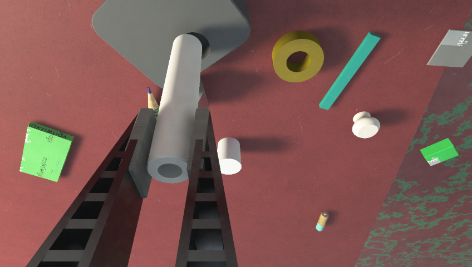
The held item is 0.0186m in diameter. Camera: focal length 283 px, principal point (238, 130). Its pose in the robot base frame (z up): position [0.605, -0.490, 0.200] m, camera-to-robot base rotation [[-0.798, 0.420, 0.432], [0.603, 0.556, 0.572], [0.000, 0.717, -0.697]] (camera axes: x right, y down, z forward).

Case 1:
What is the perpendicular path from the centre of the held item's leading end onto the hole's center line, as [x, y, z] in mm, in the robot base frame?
[-0.3, 4.9, 0.0]

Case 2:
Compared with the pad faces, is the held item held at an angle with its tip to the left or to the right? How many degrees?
3° left

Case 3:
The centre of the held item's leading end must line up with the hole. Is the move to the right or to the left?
Right

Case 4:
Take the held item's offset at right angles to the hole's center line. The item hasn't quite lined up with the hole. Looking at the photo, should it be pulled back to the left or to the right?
It should be pulled back to the right.

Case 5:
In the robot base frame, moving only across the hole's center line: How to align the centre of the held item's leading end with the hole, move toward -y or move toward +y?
+y

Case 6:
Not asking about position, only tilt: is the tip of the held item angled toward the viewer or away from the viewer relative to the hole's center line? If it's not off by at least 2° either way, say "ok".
ok

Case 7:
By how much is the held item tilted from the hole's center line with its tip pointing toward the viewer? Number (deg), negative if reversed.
-1

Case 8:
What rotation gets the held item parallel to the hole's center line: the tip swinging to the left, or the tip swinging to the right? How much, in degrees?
3° right

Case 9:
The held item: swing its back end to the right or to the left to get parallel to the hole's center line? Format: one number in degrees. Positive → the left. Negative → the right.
3

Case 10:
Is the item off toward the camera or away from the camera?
toward the camera

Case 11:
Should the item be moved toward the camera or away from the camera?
away from the camera

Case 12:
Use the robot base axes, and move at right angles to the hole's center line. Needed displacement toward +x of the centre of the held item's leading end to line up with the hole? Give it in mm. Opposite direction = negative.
-0.3

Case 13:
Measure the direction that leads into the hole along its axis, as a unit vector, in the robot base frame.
[0.00, 0.00, -1.00]
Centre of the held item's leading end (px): (187, 47)
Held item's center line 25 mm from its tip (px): (184, 69)
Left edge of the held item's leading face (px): (173, 43)
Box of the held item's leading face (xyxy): [173, 34, 202, 60]
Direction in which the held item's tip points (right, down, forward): [-0.05, -0.72, 0.70]
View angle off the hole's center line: 30°
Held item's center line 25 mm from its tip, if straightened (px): (182, 69)
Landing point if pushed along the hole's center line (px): (189, 41)
